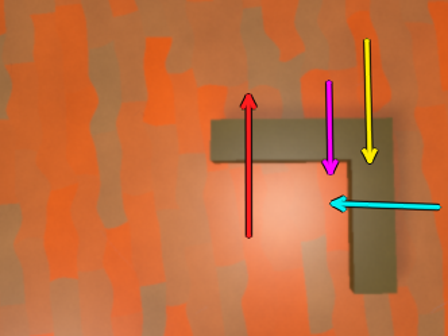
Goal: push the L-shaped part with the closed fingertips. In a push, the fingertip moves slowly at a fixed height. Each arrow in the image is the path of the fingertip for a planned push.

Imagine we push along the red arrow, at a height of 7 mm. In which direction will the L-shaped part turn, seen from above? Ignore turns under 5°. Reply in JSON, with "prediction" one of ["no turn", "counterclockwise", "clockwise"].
{"prediction": "clockwise"}
